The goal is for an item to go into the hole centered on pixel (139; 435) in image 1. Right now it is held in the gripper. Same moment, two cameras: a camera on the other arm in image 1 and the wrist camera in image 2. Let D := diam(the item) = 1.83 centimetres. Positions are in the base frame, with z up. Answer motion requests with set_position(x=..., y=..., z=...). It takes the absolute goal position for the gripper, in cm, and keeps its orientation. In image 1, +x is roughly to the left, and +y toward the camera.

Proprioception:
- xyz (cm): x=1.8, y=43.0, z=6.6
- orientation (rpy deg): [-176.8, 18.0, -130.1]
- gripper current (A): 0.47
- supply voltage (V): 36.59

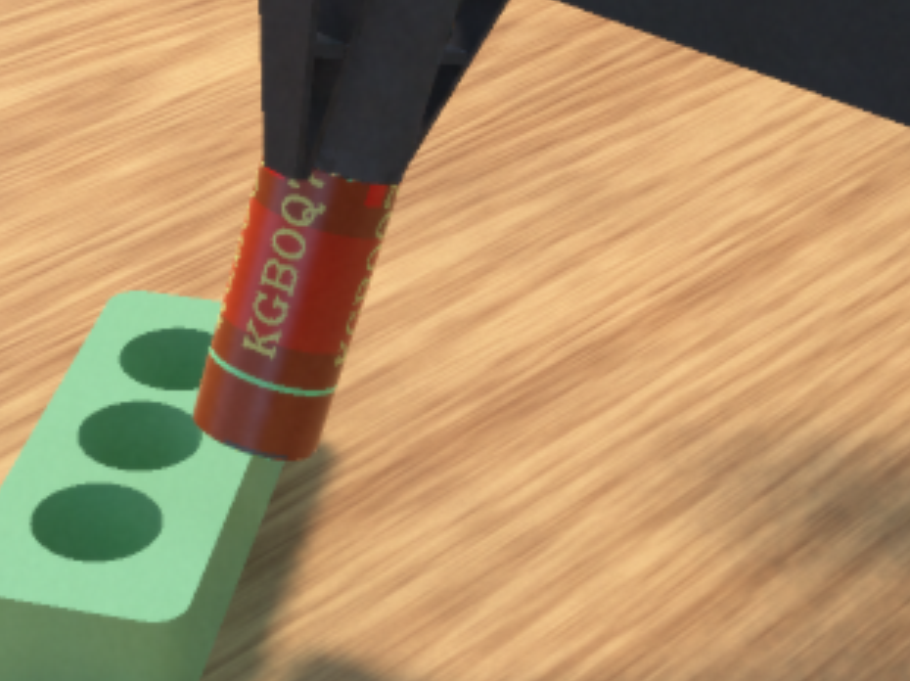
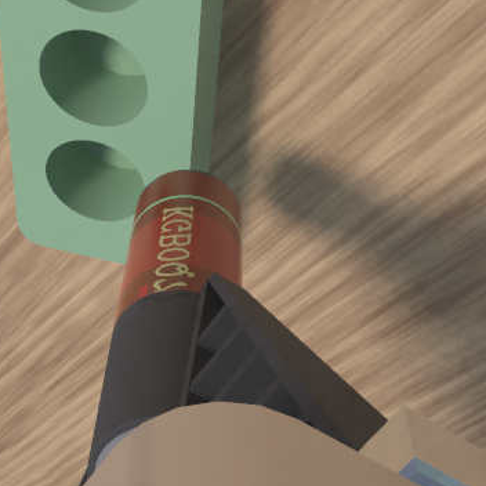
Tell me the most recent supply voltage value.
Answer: 36.59 V

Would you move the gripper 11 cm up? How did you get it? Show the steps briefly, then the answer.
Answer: Now at x=1.8, y=43.0, z=6.6
Move by x=0.0, y=0.0, z=11.0
x: 1.8 + 0.0 = 1.8
y: 43.0 + 0.0 = 43.0
z: 6.6 + 11.0 = 17.6
Answer: set_position(x=1.8, y=43.0, z=17.6)
